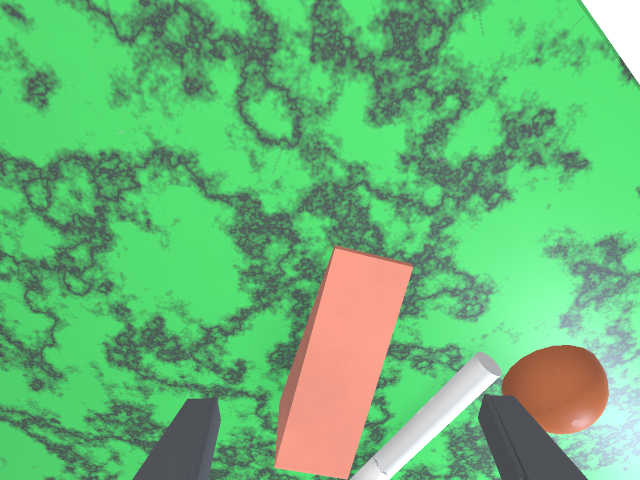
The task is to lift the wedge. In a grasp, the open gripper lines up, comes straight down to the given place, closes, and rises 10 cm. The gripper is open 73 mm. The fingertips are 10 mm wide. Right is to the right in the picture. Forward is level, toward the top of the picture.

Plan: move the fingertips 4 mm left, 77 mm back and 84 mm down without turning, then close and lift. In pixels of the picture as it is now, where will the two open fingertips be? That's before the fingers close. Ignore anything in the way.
(257, 374) and (393, 373)

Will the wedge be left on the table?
No

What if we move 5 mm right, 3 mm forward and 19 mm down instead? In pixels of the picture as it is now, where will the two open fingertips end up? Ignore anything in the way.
(245, 350) and (477, 348)

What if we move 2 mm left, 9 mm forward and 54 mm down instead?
(237, 273) and (430, 272)

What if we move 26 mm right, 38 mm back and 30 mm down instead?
(314, 408) and (503, 406)

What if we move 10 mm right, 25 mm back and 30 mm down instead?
(271, 385) and (468, 384)

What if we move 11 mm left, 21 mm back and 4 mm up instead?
(187, 468) and (434, 465)

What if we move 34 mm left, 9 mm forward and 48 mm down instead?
(148, 282) and (349, 281)

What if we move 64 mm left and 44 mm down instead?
(64, 309) and (265, 308)
